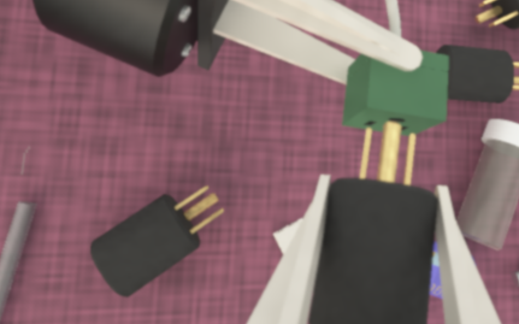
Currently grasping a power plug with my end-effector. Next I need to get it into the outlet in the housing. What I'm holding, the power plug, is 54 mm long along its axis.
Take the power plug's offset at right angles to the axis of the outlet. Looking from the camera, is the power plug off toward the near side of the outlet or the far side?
Near side

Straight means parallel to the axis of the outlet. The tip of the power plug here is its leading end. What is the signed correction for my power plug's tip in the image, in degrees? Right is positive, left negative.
-3°

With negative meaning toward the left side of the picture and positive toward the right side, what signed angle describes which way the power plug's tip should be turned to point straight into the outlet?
-3°

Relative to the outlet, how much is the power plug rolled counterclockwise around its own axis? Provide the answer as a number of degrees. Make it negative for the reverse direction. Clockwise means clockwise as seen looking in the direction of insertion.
18

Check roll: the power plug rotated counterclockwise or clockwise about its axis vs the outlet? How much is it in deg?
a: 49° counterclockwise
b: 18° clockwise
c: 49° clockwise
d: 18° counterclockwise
d

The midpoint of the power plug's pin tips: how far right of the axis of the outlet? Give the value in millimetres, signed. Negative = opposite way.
0.3

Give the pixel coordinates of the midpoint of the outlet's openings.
(390, 123)

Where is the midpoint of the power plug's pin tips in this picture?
(391, 128)

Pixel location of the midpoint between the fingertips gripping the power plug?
(382, 188)

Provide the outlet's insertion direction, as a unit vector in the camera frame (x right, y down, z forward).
[0.09, -0.95, 0.30]

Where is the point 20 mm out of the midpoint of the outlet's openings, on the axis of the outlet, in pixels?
(386, 178)

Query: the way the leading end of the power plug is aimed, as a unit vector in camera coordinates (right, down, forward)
[0.15, -0.94, 0.32]

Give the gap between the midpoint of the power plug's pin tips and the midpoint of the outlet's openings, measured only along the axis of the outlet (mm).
10.9

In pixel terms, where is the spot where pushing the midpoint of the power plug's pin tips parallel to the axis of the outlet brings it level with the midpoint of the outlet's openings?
(394, 92)

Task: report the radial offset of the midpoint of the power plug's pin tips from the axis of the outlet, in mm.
37.9
